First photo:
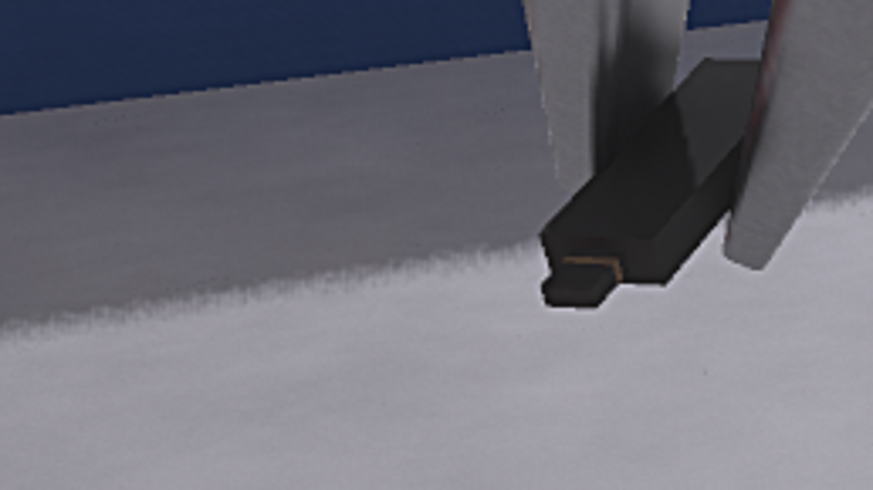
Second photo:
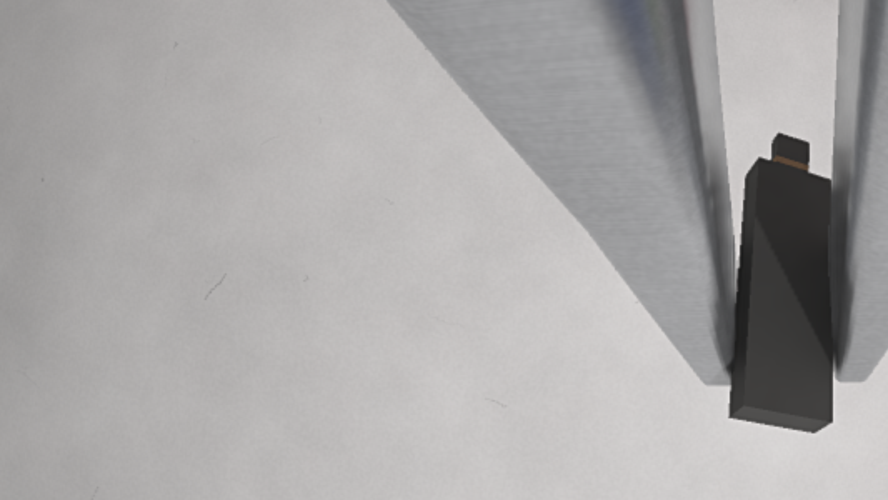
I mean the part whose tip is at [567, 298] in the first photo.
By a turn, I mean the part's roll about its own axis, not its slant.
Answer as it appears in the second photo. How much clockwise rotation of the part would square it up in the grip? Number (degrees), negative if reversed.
-26
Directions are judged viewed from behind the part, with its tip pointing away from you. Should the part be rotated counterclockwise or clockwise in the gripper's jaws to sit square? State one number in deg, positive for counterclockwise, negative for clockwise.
+26
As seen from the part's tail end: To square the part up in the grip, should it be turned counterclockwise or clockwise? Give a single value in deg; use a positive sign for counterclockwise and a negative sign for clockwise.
+26
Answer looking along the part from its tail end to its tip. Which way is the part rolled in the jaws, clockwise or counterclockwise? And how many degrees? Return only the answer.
Clockwise, 26 degrees
